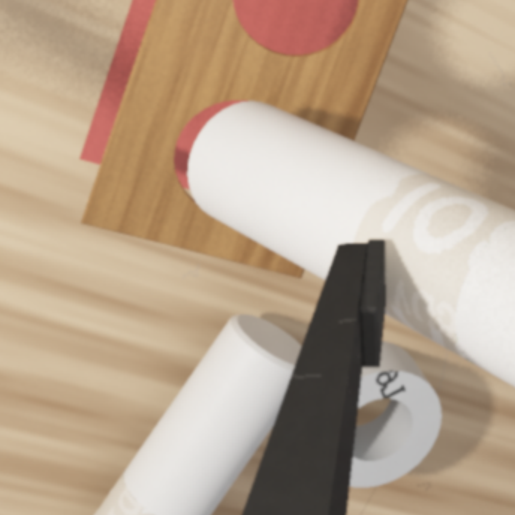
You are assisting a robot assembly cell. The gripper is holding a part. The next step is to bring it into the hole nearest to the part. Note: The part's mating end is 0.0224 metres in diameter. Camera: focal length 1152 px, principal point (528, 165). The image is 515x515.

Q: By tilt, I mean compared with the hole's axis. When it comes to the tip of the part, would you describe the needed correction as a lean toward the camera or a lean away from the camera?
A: Away
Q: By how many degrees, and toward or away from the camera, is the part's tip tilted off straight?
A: 8.7 degrees, toward the camera.
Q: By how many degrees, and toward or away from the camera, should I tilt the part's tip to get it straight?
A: 8.7 degrees, away from the camera.
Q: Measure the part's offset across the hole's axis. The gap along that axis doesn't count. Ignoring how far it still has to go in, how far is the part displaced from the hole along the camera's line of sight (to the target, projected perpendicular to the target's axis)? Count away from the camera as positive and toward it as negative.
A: -3 mm
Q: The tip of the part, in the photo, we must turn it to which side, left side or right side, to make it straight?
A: right
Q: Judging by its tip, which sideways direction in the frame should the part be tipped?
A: Right
